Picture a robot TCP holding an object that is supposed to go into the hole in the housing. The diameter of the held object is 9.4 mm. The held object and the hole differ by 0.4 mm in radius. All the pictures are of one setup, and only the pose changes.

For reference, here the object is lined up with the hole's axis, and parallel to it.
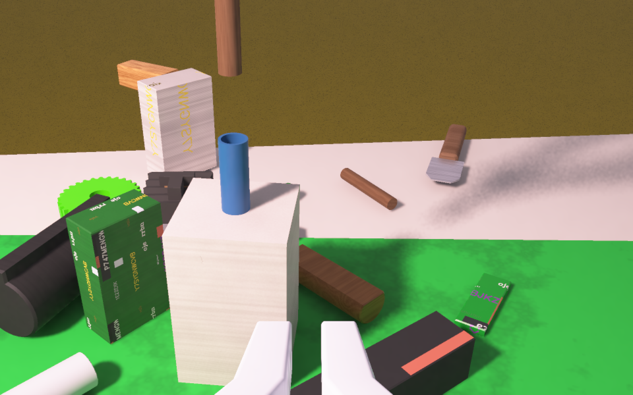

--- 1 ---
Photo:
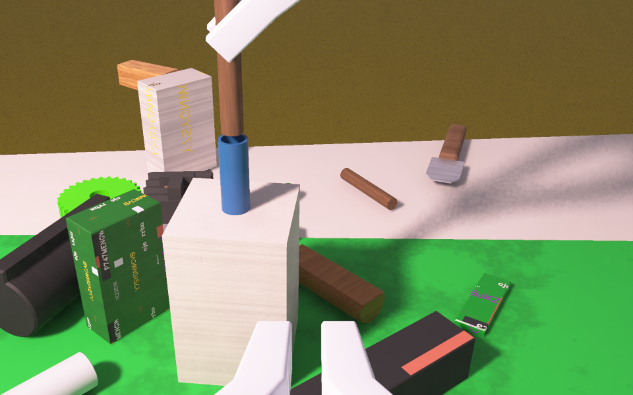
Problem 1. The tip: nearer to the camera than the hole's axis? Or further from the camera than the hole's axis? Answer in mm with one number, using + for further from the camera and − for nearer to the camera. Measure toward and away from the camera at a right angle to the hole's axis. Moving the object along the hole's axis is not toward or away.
+0.3
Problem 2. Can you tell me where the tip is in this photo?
[232, 131]

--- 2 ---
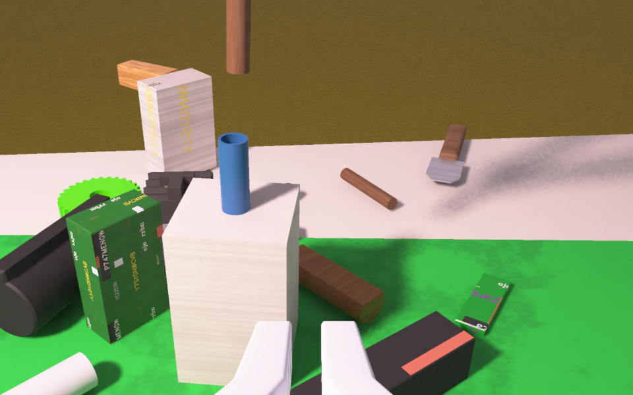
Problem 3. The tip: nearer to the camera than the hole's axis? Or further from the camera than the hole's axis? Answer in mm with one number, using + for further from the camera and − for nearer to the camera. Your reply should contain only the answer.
+6.4
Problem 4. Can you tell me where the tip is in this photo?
[238, 70]

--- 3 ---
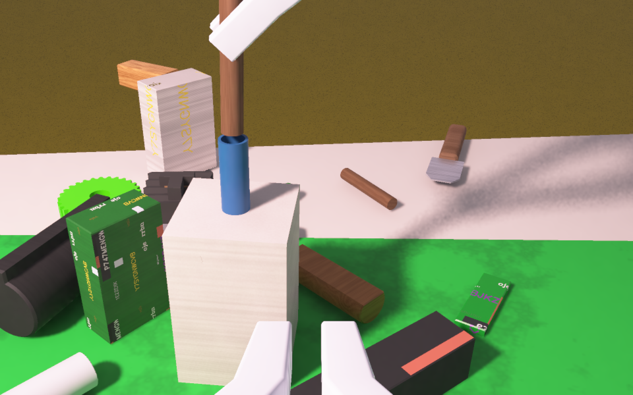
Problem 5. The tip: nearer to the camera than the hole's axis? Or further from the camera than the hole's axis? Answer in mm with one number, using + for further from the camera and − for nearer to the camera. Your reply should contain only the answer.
+0.1
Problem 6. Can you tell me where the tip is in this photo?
[232, 132]

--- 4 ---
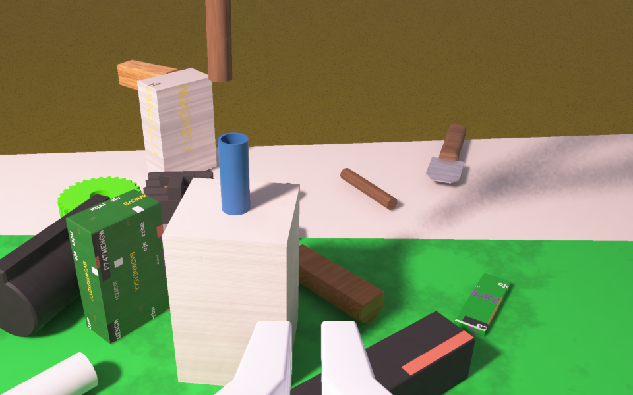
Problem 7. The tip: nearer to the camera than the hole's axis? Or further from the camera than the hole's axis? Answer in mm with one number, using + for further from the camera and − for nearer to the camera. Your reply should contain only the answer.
-2.5
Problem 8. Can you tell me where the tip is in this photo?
[220, 78]
